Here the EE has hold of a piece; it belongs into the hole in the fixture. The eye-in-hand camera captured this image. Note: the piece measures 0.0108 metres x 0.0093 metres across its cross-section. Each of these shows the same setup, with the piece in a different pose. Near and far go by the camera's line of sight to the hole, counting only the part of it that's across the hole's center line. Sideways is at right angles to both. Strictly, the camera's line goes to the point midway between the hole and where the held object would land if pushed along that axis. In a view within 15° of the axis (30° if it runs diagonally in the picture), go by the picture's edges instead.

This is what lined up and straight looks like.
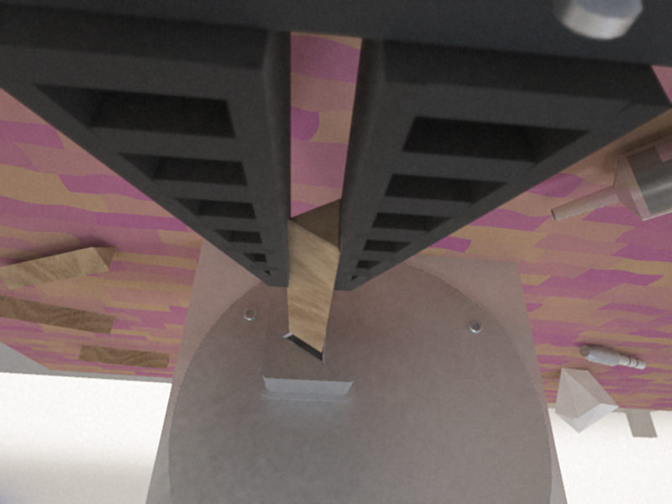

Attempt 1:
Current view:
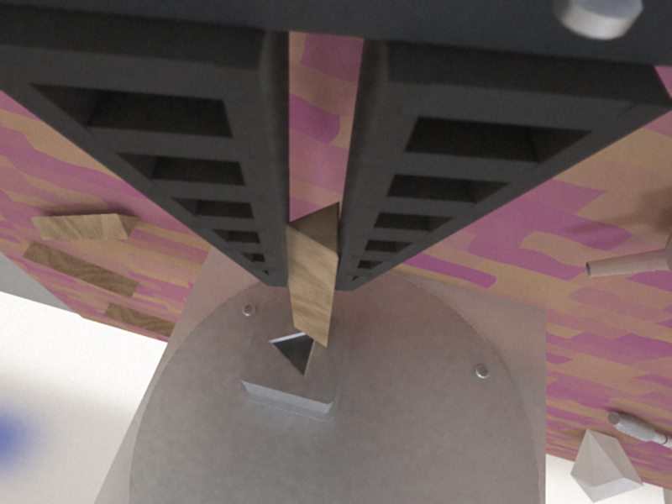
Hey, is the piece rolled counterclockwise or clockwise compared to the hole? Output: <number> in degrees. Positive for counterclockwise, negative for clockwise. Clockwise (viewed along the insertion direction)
12
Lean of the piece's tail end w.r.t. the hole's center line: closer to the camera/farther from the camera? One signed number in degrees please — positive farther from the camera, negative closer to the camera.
-1
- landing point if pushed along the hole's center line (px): (316, 328)

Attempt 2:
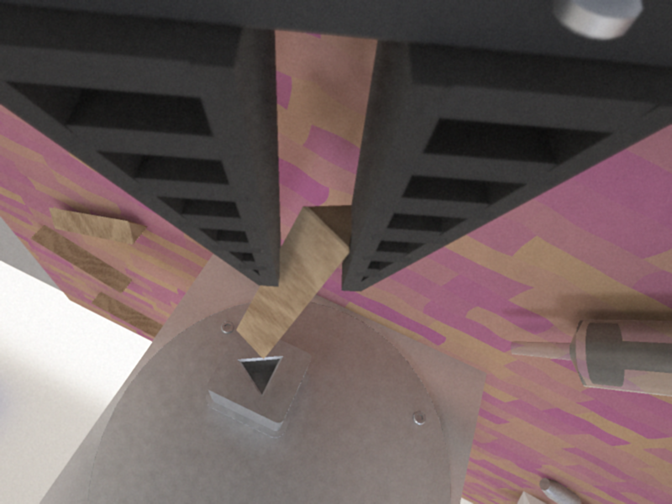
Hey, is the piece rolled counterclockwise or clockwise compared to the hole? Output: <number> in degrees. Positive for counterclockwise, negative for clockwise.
11
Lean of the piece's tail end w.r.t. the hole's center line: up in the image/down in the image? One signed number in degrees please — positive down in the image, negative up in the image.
-3
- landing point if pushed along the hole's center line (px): (257, 362)

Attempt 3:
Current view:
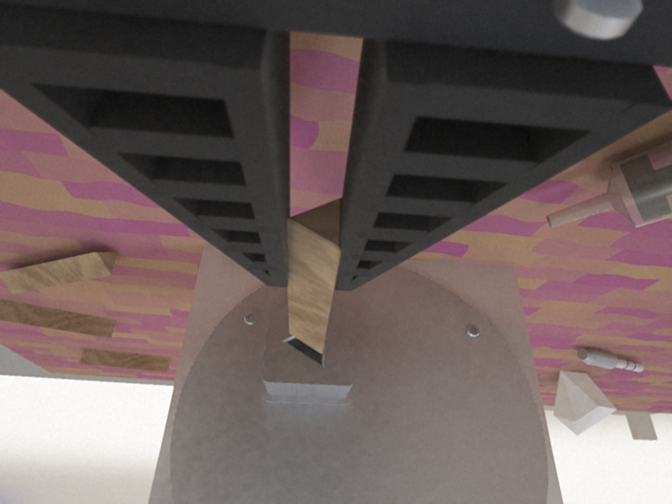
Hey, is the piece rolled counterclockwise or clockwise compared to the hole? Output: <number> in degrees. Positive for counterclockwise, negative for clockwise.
0
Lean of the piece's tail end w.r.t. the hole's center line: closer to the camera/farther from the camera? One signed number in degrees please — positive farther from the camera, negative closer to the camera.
0
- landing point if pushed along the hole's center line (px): (311, 342)

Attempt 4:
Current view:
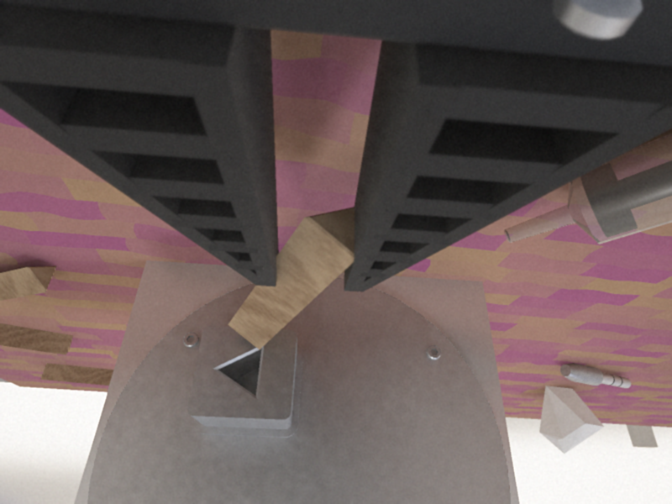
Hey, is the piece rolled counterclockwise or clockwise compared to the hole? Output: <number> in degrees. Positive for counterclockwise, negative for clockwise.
0
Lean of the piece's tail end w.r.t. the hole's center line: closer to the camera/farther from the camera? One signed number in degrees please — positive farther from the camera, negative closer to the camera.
-9
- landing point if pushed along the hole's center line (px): (251, 332)

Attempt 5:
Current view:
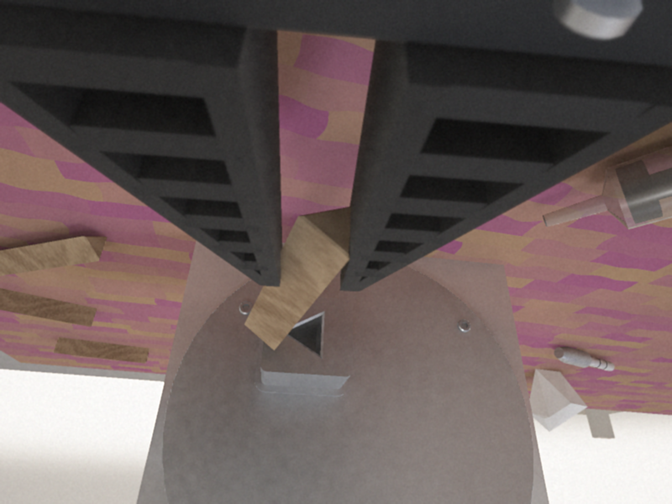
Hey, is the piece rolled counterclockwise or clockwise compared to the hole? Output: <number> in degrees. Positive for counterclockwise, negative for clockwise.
-4
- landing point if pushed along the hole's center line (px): (266, 336)

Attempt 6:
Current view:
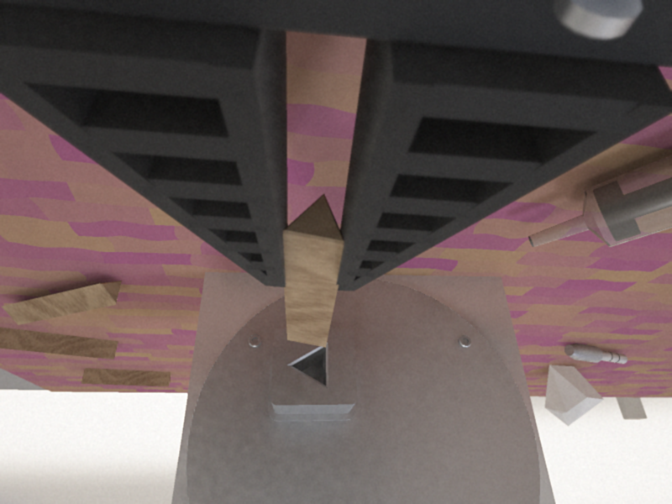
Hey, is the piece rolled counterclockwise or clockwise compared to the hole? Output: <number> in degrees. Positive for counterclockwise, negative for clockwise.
19
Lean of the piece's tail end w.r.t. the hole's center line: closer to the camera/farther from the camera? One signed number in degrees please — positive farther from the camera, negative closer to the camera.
0
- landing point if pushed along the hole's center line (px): (307, 351)

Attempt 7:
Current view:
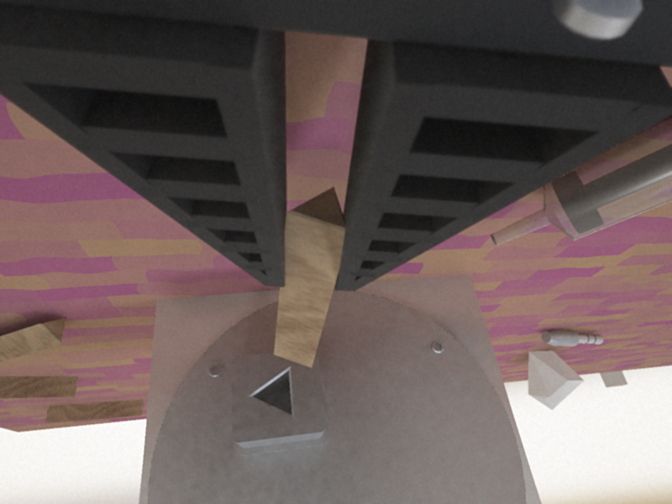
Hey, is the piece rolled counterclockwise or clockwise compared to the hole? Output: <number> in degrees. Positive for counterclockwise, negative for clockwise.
5
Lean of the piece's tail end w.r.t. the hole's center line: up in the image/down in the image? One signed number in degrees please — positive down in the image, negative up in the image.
-8
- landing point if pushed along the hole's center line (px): (296, 364)
